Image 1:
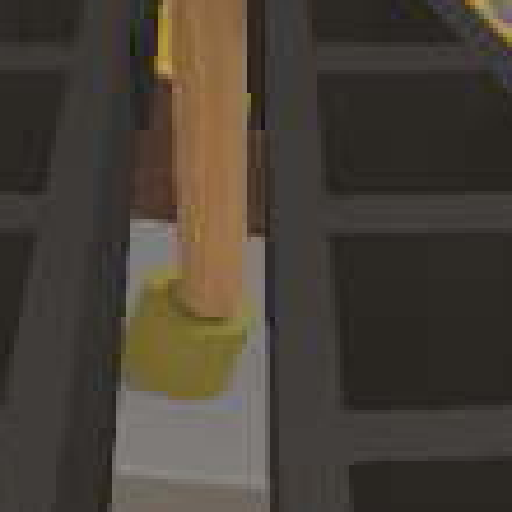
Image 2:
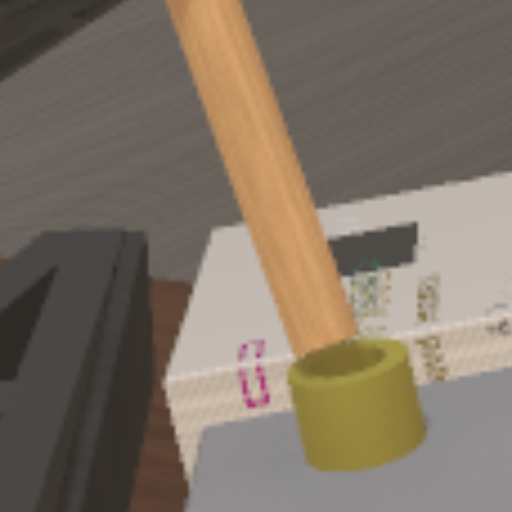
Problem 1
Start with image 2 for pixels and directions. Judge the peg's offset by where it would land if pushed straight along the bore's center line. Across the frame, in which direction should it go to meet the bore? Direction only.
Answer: right
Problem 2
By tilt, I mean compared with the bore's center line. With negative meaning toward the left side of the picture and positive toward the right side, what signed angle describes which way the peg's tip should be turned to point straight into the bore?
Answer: -7°
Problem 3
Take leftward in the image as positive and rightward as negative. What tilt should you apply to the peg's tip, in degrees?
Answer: 7°
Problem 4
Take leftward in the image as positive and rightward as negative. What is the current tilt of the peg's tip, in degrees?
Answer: -7°
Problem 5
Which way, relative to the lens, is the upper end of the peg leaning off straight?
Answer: Away from the lens
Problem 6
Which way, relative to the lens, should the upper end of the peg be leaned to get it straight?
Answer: Toward the lens
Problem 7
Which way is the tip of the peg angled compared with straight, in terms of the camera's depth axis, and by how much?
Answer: Toward the camera, 20°
